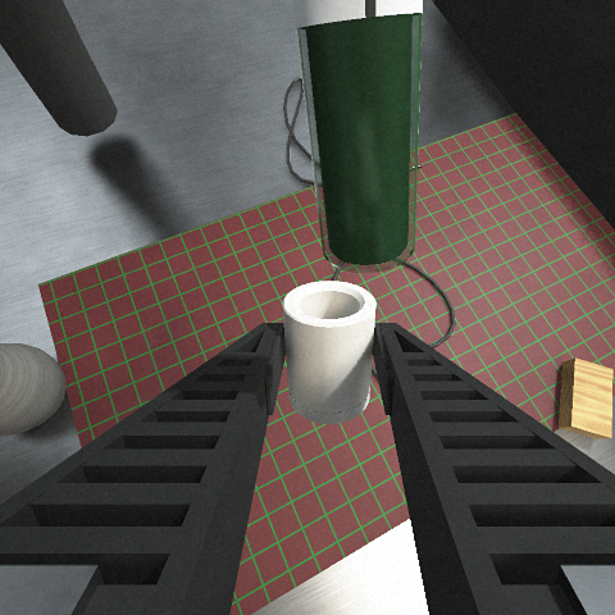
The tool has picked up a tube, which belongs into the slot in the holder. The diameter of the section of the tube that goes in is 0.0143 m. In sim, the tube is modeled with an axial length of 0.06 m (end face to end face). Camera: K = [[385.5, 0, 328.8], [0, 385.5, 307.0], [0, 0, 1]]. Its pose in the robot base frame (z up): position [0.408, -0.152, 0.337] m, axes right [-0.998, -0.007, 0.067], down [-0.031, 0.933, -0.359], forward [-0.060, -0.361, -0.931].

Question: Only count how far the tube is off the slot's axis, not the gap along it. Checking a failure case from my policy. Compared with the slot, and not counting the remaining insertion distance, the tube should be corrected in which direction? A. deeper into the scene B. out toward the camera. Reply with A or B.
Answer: A

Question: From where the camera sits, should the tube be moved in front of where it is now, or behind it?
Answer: behind

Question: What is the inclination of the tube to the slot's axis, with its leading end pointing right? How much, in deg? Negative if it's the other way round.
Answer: 5

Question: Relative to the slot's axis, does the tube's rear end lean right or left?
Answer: left

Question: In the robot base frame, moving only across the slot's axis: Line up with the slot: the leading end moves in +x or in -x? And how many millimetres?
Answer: +x, 5.1 mm

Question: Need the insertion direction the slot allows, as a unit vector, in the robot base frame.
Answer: [-0.06, 0.63, -0.78]

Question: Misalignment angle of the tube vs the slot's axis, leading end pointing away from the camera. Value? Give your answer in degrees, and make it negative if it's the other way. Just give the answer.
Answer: 4

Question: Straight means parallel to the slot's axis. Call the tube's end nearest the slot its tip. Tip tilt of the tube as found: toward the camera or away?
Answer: As found, the tip is tilted 4° away from the camera.

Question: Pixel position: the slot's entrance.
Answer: (329, 300)

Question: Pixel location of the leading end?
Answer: (368, 252)

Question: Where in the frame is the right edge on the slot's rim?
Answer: (360, 301)

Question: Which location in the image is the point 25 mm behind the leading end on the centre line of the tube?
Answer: (360, 65)

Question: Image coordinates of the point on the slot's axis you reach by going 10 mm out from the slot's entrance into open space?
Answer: (329, 264)

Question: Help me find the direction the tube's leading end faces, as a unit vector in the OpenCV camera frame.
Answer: [0.10, 0.82, 0.56]

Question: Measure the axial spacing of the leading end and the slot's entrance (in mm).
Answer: 24.9 mm

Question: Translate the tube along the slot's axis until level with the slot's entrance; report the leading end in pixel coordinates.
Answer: (361, 376)

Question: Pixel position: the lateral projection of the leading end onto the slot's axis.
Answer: (329, 203)
